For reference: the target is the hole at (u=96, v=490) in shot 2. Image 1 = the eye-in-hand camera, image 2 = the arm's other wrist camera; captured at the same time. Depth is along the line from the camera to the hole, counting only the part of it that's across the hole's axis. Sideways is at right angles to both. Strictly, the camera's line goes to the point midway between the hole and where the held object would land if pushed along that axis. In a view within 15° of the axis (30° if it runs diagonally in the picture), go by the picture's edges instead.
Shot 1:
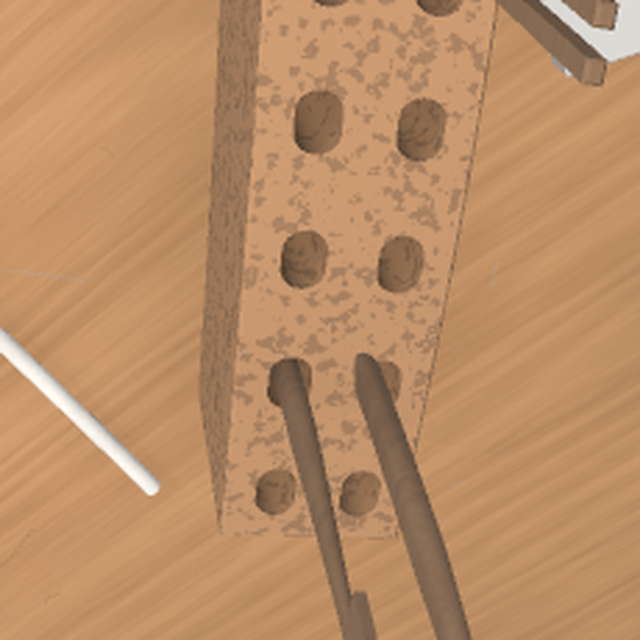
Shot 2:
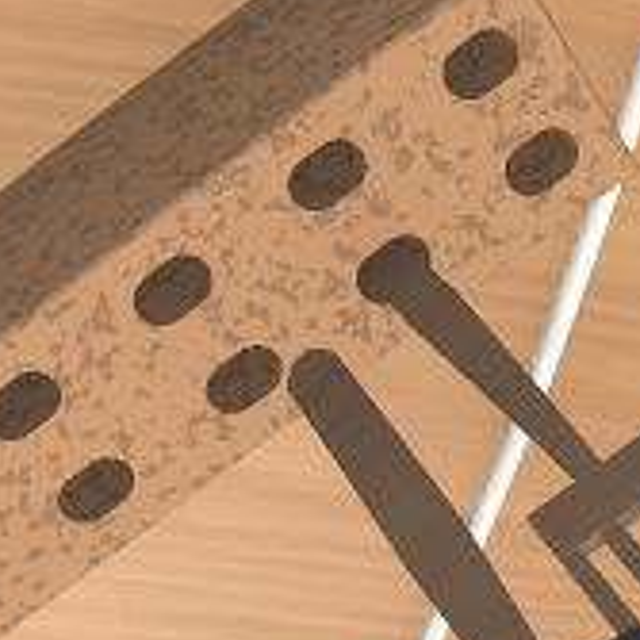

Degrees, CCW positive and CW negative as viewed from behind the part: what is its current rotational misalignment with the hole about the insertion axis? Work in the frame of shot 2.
7°
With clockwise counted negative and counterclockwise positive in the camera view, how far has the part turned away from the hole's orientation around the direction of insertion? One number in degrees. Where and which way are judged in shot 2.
+7°
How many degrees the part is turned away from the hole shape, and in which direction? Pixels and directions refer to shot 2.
7° counterclockwise
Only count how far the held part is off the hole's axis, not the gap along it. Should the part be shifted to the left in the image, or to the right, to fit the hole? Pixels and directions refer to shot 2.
It should be shifted to the left.
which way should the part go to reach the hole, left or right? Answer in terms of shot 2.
left
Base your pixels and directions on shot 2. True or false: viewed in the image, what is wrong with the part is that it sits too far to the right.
True
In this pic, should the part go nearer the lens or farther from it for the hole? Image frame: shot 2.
Farther
